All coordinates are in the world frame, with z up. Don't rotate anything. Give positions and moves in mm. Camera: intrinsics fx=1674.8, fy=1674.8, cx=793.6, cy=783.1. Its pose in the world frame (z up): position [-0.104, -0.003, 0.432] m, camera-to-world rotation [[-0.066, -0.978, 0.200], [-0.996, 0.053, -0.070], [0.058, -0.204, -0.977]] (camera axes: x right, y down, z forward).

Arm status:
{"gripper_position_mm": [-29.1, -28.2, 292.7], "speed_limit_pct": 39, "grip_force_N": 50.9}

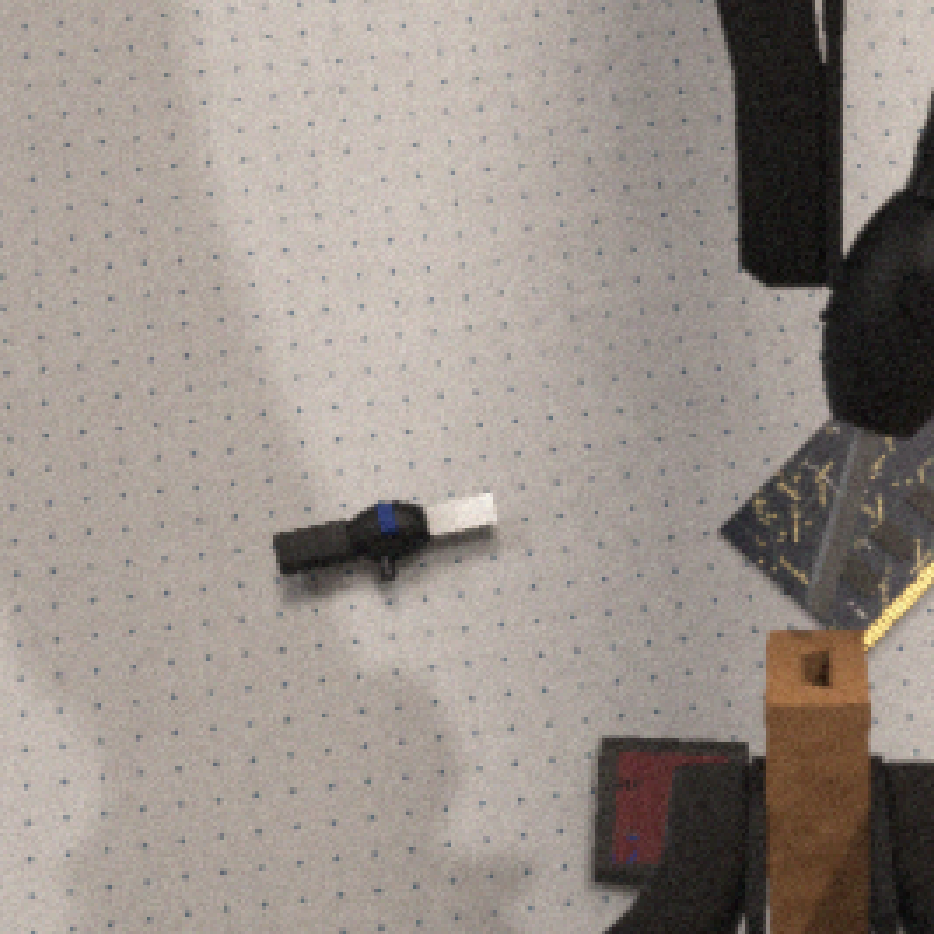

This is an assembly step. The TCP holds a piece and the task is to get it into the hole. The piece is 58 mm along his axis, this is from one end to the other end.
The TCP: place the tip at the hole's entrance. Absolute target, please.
[-36.1, -27.5, 296.2]
